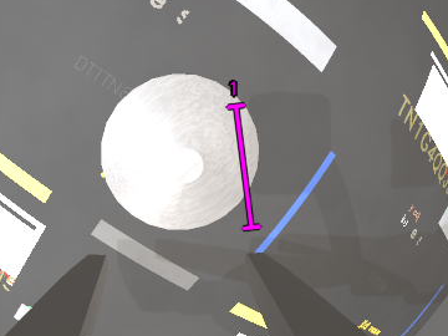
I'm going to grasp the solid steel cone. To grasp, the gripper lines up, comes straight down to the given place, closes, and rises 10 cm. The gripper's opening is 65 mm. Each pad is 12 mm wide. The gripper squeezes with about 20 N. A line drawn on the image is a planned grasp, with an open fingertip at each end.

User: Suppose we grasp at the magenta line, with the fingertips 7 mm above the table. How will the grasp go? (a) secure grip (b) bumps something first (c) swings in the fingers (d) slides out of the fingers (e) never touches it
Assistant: d
